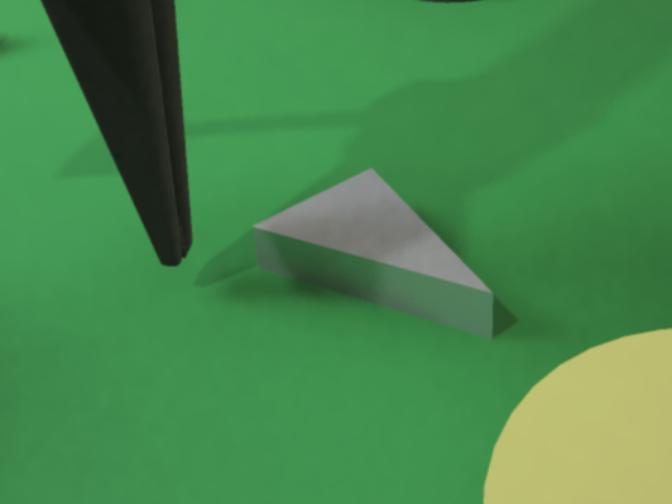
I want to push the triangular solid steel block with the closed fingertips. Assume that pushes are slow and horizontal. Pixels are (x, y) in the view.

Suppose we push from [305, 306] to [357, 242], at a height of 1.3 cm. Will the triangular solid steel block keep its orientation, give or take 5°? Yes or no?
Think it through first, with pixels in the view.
In the view, it goes mostly up.
The center of mass is at [367, 244]. Projected to the push's height, it's at [367, 234].
The push's line passes through the center of mass.
Pushing up, through the center of mass, slides it with almost no turn.
Answer: Yes
